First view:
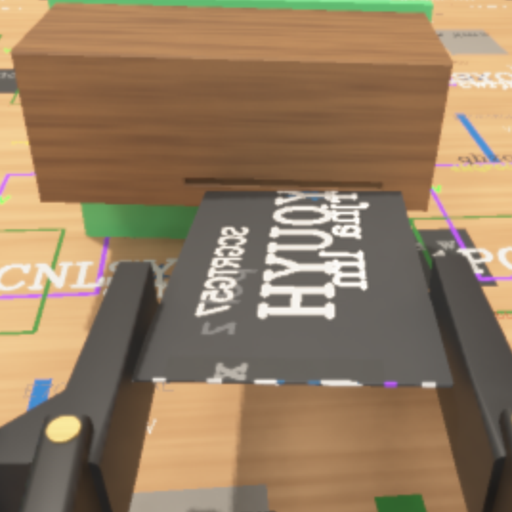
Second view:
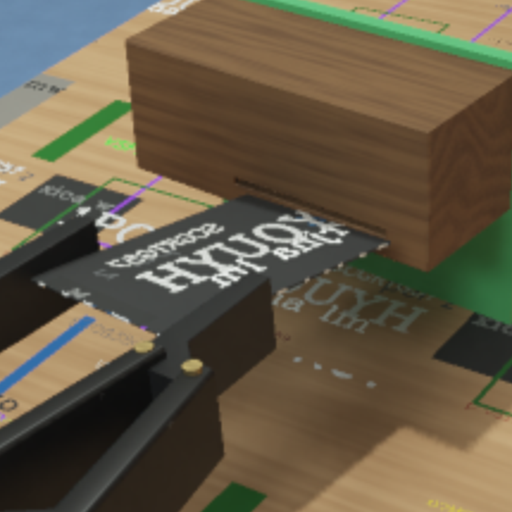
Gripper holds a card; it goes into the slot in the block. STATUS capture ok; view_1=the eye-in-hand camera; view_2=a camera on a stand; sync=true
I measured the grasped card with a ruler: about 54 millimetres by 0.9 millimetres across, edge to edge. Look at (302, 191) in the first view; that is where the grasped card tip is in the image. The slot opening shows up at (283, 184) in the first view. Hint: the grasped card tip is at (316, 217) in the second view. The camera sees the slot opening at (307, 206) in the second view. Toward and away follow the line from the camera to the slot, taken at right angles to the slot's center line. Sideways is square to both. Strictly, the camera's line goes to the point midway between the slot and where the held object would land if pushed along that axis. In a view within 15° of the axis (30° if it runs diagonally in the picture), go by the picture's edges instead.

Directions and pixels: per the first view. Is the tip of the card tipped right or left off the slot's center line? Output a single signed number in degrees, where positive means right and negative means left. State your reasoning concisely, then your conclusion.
Tip at (302, 191)
50 mm back along its center line: (296, 279)
If it were straight, that would be at (308, 307)
The difference has a component of 11.5 px left
At about 4.65 px/mm, that's 11.5 / 4.65 = 2.5 mm
Its back end leans asin(2.5 / 50) = 3° that way, so its tip points right
So: 3
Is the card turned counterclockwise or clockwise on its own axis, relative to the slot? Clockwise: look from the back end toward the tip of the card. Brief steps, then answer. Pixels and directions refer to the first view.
Across its tip, its midline runs from (211, 191) to (395, 191)
Matched to the slot, that would run from (210, 187) to (395, 196)
So it's rolled about 3° counterclockwise
So: Counterclockwise
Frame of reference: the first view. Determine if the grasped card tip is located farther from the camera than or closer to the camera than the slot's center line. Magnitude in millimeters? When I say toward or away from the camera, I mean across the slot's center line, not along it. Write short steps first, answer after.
The first view: tip at (302, 191), slot at (283, 184)
The second view: tip at (316, 217), slot at (307, 206)
Let g be the gap along the axis, d the offset away from the first view's camera, and s the offset to the right in the first view
s ≈ 5.3 mm
In the first view it looks 2.1 mm out along the axis: 0.49 g + 0.87 d - 0.02 s = 2.1
In the second view it looks -0.5 mm out along the axis: 0.73 g + 0.43 d - 0.53 s = -0.5
Solving: g = 2.5 mm, d = 1.1 mm
So: 1.1 mm farther
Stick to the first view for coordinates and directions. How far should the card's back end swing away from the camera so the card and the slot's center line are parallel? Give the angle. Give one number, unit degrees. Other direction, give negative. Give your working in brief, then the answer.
If it were straight, the card would be seen about 30° from end-on
It's seen about 22° from end-on
Its back end leans 30 - 22 = 8° closer to the camera, so its tip points farther from the camera
So: 8
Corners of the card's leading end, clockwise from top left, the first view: (210, 190), (396, 190), (395, 193), (211, 193)
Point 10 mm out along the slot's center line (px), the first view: (283, 202)
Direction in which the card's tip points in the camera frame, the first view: [0.06, -0.45, 0.89]
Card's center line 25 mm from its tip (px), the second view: (258, 241)
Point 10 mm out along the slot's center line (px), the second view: (285, 220)
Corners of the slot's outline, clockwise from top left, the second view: (235, 178), (383, 230), (383, 235), (236, 184)
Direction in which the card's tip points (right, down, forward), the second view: [0.72, -0.33, 0.61]
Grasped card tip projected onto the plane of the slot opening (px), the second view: (322, 214)
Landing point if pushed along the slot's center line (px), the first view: (302, 187)
